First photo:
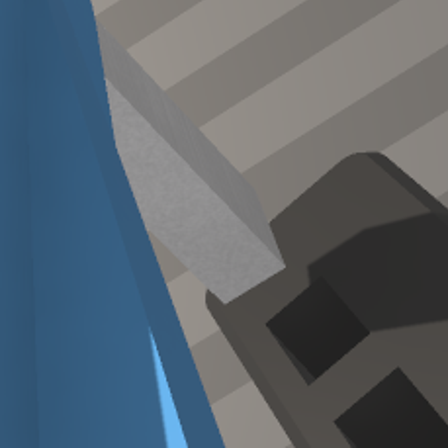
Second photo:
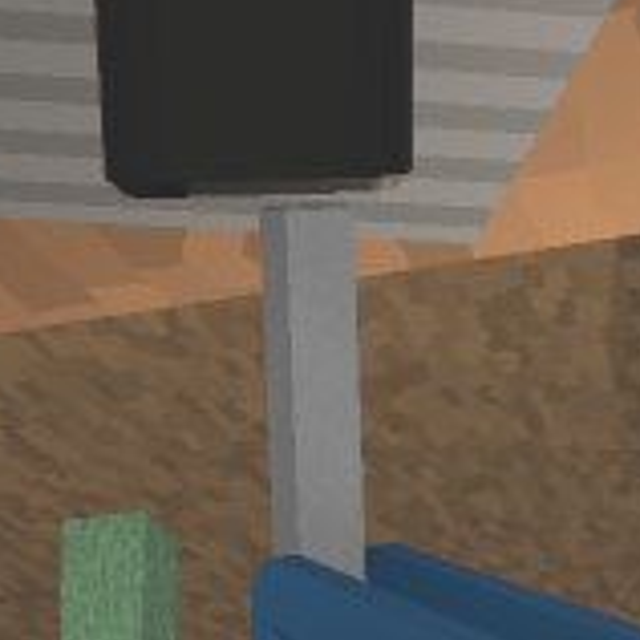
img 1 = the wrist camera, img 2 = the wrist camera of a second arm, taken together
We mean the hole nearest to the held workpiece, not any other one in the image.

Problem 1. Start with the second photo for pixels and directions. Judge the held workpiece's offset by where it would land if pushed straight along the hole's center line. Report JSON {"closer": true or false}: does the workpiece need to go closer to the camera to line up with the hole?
{"closer": true}

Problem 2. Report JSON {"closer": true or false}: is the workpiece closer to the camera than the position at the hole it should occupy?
{"closer": false}

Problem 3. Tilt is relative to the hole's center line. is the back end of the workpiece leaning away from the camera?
no

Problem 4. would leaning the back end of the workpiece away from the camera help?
yes
